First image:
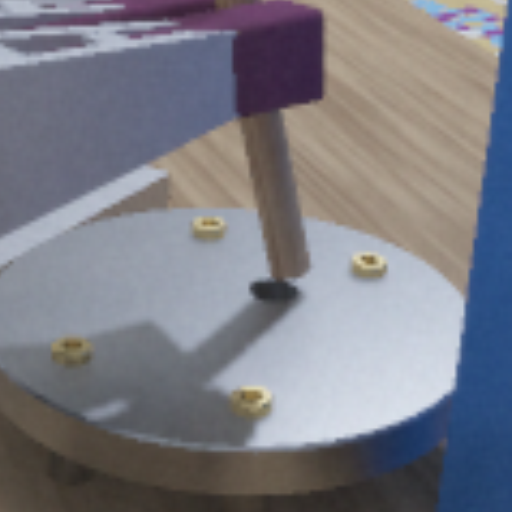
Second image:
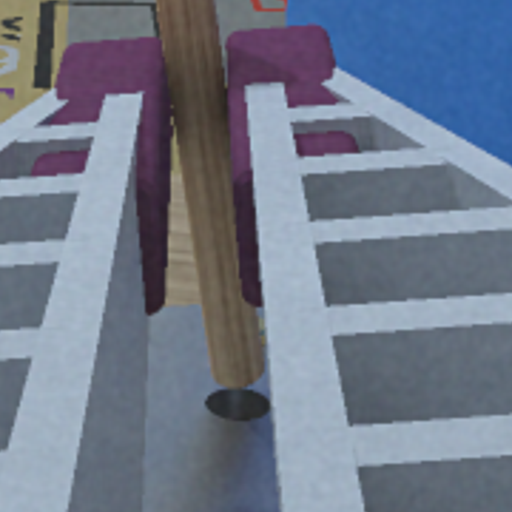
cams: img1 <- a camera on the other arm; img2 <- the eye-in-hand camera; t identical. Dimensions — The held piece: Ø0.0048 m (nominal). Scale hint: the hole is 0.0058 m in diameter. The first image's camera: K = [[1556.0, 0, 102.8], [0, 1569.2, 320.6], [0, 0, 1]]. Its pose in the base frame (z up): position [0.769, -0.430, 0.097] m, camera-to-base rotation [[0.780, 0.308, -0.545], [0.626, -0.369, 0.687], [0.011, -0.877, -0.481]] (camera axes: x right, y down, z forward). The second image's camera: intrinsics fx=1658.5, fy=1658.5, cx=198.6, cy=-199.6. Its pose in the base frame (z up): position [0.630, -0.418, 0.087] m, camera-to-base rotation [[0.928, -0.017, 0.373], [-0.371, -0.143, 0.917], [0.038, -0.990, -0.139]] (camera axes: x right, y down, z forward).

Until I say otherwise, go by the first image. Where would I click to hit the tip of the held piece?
(291, 272)
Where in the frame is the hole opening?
(273, 290)
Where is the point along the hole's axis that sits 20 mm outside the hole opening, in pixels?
(285, 125)
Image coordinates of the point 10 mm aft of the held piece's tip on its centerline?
(275, 192)
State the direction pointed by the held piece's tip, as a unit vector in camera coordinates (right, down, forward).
[0.22, 0.88, 0.42]
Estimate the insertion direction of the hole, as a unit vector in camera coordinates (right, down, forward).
[-0.01, 0.88, 0.48]
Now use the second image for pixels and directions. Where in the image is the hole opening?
(238, 404)
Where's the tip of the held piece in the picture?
(238, 372)
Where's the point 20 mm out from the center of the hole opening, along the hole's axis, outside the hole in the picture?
(247, 184)
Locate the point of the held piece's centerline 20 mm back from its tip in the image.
(210, 175)
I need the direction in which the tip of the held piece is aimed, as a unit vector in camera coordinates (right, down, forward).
[0.13, 0.94, 0.31]
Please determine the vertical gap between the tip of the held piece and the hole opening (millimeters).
1.7
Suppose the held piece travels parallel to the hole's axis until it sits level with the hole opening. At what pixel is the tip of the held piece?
(237, 391)
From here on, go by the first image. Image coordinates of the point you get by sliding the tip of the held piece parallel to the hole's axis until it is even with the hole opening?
(290, 285)
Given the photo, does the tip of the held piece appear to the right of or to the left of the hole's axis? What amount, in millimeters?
1.8 mm right
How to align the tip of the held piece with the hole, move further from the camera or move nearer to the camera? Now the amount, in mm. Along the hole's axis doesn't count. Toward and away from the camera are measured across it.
1.4 mm nearer
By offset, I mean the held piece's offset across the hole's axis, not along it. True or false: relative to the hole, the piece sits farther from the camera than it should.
True
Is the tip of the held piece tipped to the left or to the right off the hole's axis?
Right
